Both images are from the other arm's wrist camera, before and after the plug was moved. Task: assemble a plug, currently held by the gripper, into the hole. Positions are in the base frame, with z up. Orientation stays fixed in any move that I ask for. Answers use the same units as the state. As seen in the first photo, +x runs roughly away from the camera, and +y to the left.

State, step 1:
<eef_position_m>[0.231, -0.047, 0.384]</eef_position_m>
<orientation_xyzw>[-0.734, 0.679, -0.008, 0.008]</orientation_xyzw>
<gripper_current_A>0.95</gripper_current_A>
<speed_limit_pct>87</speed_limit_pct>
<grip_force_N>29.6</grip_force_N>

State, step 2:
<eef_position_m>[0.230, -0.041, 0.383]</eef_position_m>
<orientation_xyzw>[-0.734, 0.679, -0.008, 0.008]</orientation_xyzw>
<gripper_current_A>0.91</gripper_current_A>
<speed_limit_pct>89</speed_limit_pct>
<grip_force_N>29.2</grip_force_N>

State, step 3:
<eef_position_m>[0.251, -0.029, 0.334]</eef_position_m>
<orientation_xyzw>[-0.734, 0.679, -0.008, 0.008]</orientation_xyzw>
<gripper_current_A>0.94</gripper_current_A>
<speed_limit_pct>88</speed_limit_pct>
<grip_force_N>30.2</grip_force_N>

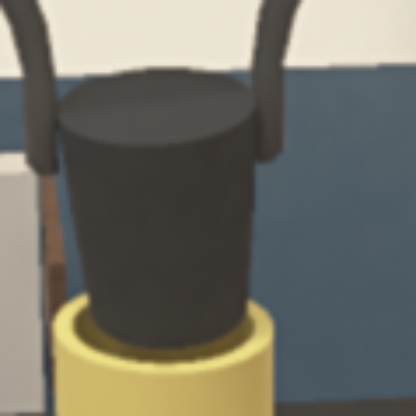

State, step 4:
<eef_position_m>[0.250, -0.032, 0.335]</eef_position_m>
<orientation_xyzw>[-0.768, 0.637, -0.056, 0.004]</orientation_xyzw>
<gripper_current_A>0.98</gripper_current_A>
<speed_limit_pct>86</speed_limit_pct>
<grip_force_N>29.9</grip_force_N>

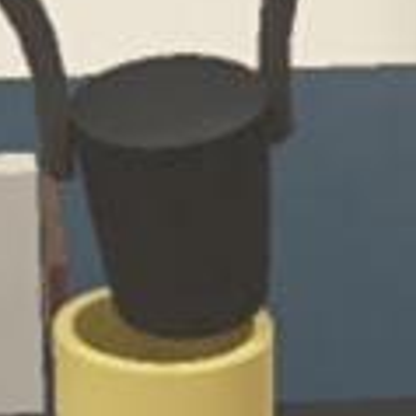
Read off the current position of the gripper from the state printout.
[0.250, -0.032, 0.335]
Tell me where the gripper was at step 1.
[0.231, -0.047, 0.384]
